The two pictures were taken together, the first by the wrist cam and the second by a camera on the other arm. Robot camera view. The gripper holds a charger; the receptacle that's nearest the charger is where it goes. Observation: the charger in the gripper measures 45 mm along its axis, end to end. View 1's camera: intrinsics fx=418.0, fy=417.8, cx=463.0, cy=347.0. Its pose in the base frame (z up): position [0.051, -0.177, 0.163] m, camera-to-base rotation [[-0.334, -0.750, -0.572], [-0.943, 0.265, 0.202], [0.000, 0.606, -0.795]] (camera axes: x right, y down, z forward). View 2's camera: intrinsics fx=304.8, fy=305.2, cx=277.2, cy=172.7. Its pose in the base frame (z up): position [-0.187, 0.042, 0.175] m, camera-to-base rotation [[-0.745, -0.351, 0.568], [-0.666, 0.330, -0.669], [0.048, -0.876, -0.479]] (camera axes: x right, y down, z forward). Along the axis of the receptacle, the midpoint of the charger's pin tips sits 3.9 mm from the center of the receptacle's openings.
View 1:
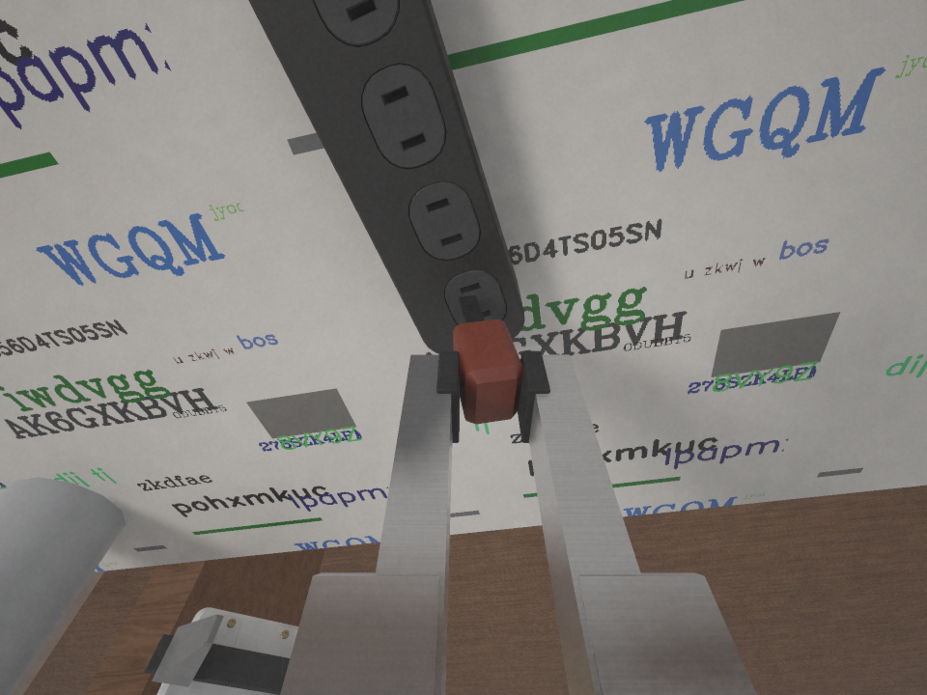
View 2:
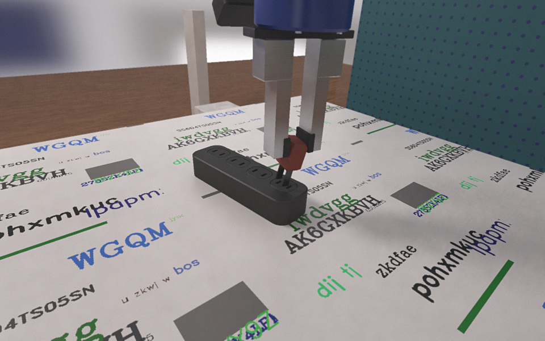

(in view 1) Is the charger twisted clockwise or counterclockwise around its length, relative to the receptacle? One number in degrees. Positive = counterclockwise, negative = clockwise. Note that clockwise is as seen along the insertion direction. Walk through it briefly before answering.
Across its tip, its midline runs from (458, 312) to (475, 310)
Matched to the receptacle, that would run from (459, 314) to (474, 308)
So it's rolled about 19° clockwise
=> -19

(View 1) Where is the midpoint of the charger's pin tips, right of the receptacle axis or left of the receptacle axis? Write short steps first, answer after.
Tip at (466, 311), receptacle at (475, 302)
Gap along the axis ≈ 3.9 mm
Pushed straight in, it lands at (466, 305)
Its miss has a component of 9.2 px left
Scale that way ≈ 2.62 px/mm
Offset = 9.2 / 2.62 = 3.5 mm
=> Left

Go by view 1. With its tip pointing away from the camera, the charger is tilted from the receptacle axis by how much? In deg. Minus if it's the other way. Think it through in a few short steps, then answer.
Tip at (466, 311)
30 mm back along its center line: (484, 367)
If it were straight, that would be at (467, 361)
The difference has a component of 7.3 px away from the camera
At about 2.4 px/mm, that's 7.3 / 2.4 = 3.0 mm
Its tail end leans asin(3.0 / 30) = 6° that way, so its tip points towards the camera
=> -6

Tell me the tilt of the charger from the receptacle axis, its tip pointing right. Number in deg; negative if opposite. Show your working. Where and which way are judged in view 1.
Tip at (466, 311)
30 mm back along its center line: (484, 367)
If it were straight, that would be at (467, 361)
The difference has a component of 16.9 px right
At about 3.12 px/mm, that's 16.9 / 3.12 = 5.4 mm
Its tail end leans asin(5.4 / 30) = 10° that way, so its tip points left
=> -10

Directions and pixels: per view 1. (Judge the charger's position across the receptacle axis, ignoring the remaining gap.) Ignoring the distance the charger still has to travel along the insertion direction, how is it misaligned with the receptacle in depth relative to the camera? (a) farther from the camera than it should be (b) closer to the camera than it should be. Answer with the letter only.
a

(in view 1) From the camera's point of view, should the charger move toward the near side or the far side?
Toward the near side.

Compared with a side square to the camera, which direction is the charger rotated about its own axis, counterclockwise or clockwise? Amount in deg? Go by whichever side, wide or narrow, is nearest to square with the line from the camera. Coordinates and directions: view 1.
14 degrees clockwise

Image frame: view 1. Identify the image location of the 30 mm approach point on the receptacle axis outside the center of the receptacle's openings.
(478, 350)

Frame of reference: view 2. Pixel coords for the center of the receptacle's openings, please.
(283, 184)

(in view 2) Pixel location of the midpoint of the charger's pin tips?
(281, 182)

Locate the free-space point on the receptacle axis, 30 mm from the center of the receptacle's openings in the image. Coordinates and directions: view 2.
(285, 156)

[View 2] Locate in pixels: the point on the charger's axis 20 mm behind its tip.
(287, 164)

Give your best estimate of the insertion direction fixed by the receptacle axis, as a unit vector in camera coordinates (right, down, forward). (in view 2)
[-0.05, 0.88, 0.48]

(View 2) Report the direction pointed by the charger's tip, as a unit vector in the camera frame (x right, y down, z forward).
[-0.25, 0.85, 0.46]

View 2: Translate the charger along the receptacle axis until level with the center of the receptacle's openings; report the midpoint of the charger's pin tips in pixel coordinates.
(281, 185)
